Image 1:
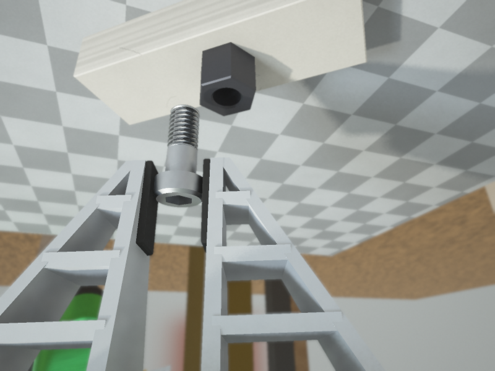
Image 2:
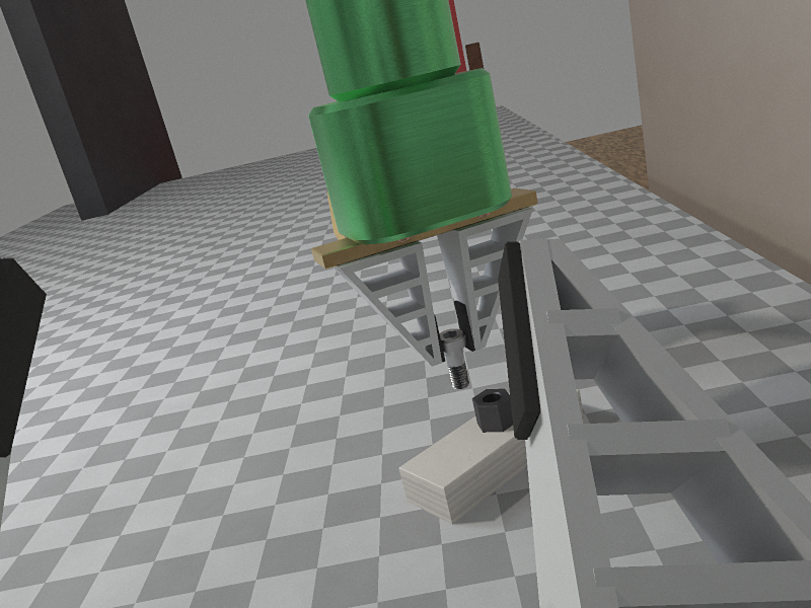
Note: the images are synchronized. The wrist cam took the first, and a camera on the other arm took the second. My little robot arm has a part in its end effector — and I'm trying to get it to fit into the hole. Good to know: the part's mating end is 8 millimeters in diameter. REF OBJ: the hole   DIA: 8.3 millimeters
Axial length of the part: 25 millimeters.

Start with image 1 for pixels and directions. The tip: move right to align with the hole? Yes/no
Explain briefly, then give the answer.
Tip at (185, 112), hole at (227, 98)
Gap along the axis ≈ 8.3 mm
Pushed straight in, it lands at (186, 88)
Its miss has a component of 40.5 px left
Scale that way ≈ 3.51 px/mm
Offset = 40.5 / 3.51 = 11.5 mm
Final answer: Yes
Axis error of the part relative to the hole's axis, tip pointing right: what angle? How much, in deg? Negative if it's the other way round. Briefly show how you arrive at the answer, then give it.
Tip at (185, 112)
20 mm back along its center line: (180, 180)
If it were straight, that would be at (180, 178)
The difference has a component of 0.7 px left
At about 4.11 px/mm, that's 0.7 / 4.11 = 0.2 mm
Its back end leans asin(0.2 / 20) = 1° that way, so its tip points right
Final answer: 1
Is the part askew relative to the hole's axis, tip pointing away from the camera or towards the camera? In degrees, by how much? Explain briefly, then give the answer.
If it were straight, the part would be seen about 53° from end-on
It's seen about 56° from end-on
Its back end leans 56 - 53 = 3° away from the camera, so its tip points towards the camera
Final answer: Towards, 3 degrees
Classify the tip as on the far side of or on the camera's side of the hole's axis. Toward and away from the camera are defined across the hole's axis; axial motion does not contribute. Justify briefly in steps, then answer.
Image 1: tip at (185, 112), hole at (227, 98)
Image 2: tip at (461, 385), hole at (491, 397)
Let g be the gap along the axis, d the offset away from image 1's camera, and s the offset to the right in image 1
s ≈ -11.5 mm
In image 1 it looks 3.8 mm out along the axis: 0.77 g + 0.64 d + 0.05 s = 3.8
In image 2 it looks 7.4 mm out along the axis: 0.88 g - 0.45 d + 0.12 s = 7.4
Solving: g = 8.3 mm, d = -3.2 mm
Final answer: Camera's side
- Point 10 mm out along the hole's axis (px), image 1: (226, 126)
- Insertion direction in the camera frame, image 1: [-0.02, -0.90, 0.44]
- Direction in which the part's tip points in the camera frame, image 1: [-0.01, -0.93, 0.38]
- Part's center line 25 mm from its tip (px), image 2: (450, 335)
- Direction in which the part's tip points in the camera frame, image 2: [0.21, 0.90, 0.39]
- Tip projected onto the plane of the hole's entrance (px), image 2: (464, 402)
